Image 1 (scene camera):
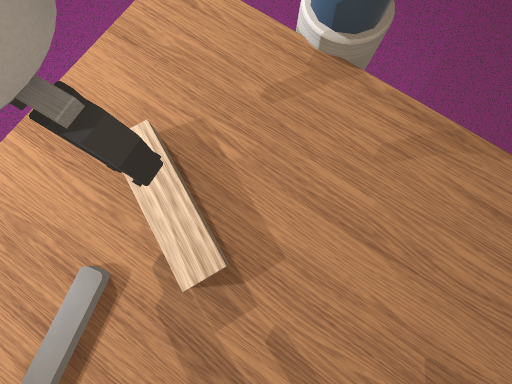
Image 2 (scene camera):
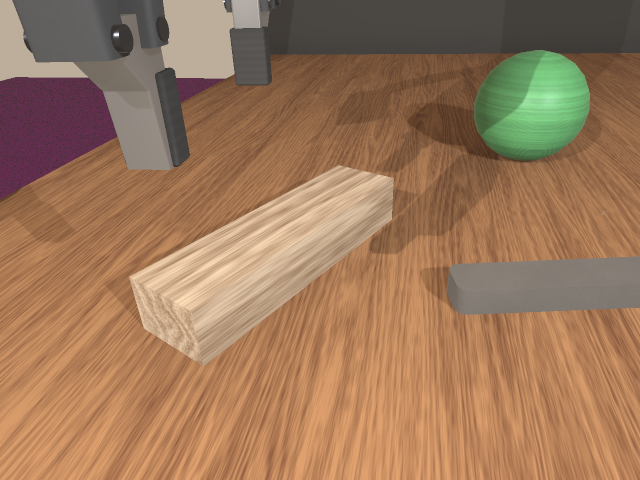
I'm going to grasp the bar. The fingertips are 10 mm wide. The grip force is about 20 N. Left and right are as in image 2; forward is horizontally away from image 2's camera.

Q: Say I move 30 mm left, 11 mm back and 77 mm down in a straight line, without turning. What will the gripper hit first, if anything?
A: The bar
